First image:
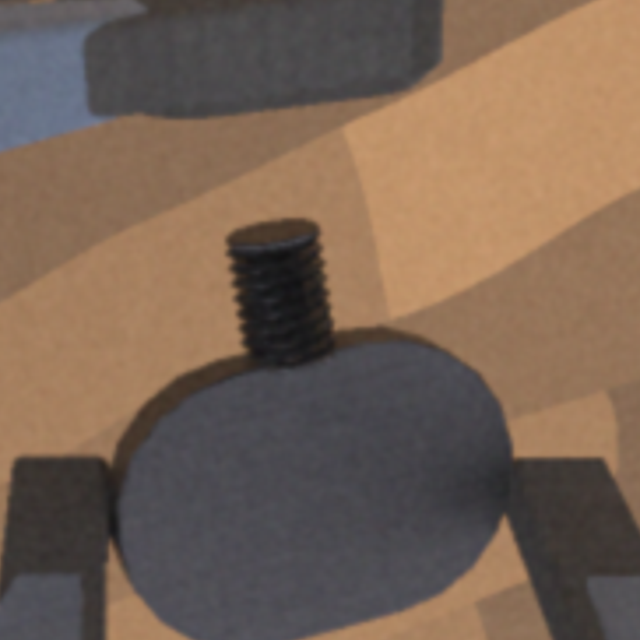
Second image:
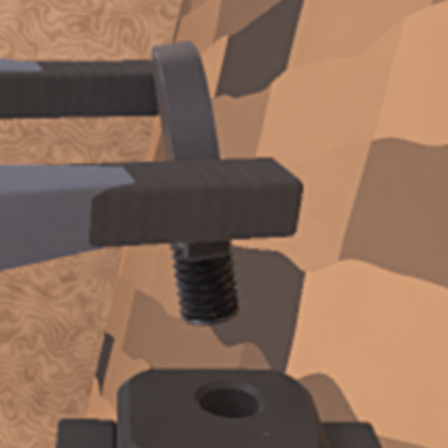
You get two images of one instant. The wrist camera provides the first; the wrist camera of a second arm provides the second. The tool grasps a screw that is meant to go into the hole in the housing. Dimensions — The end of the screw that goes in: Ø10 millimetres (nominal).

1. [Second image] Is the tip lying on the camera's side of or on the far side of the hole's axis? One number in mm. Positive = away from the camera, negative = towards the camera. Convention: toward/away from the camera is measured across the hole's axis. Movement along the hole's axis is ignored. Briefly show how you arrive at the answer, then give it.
The second image: tip at (210, 314), hole at (229, 398)
The first image: tip at (271, 230), hole at (267, 56)
Let g be the gap along the axis, d the offset away from the second image's camera, and s the offset to the right in the second image
s ≈ -4.1 mm
In the second image it looks 13.3 mm out along the axis: 0.86 g + 0.52 d + 0.01 s = 13.3
In the first image it looks 0.2 mm across the axis (right is positive): 0.89 d - 0.46 s = 0.2
Solving: g = 16.7 mm, d = -1.9 mm
Final answer: -1.9
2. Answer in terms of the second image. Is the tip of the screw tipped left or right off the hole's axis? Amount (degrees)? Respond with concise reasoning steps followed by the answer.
Tip at (210, 314)
30 mm back along its center line: (185, 134)
If it were straight, that would be at (220, 136)
The difference has a component of 35.3 px left
At about 6.63 px/mm, that's 35.3 / 6.63 = 5.3 mm
Its tail end leans asin(5.3 / 30) = 10° that way, so its tip points right
Final answer: Right, 10°
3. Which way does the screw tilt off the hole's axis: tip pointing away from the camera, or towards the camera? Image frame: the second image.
Towards
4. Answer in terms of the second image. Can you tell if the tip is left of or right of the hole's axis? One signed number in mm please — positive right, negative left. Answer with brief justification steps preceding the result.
Tip at (210, 314), hole at (229, 398)
Gap along the axis ≈ 16.7 mm
Pushed straight in, it lands at (205, 402)
Its miss has a component of 24.3 px left
Scale that way ≈ 5.9 px/mm
Offset = 24.3 / 5.9 = 4.1 mm
Final answer: -4.1
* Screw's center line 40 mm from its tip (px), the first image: (327, 592)
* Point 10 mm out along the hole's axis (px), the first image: (268, 152)
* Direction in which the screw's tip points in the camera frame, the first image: [-0.18, -0.96, -0.24]
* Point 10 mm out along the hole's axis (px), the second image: (233, 347)
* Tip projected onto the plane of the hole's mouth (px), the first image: (269, 68)
